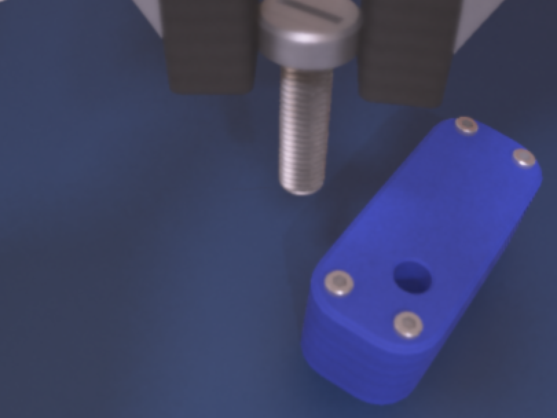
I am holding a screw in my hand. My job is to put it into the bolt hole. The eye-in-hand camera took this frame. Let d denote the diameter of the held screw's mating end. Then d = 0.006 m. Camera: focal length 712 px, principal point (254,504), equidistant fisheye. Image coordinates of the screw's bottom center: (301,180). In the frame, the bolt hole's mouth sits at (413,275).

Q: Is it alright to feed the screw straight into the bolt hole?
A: No. Tilt the screw's upper end 3° to the right, pivoting on its bottom. Shift the screw 20 mm to the right and 9 mm away from the viewer. Then push it straight in.
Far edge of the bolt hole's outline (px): (416,260)
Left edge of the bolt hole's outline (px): (394,269)
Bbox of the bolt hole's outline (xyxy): [393, 259, 432, 292]
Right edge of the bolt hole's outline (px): (432,281)
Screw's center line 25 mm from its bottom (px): (308,25)
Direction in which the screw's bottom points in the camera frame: [0.02, 0.32, 0.95]
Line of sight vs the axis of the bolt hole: 37°
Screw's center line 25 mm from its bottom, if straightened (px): (319,31)
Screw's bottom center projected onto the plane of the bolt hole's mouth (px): (288,284)
